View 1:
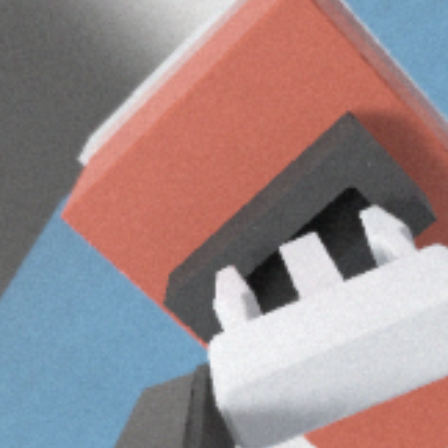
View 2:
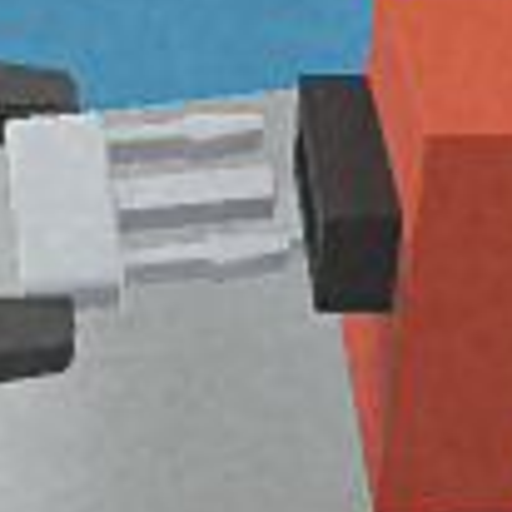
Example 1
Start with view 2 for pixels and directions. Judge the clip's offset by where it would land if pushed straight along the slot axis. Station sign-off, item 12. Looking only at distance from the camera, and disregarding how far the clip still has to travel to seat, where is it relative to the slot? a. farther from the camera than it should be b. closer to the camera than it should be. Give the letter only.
b
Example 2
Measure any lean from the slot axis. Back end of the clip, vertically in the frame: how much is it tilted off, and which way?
5°, down
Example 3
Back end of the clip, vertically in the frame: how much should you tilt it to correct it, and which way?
5°, up
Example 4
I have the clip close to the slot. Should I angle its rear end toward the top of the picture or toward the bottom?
Top
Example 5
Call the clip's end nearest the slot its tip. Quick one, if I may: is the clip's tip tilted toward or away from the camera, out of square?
Away
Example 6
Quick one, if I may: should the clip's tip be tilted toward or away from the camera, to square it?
Toward
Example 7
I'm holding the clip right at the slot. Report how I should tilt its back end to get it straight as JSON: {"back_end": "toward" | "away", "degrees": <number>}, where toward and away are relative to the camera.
{"back_end": "away", "degrees": 6}
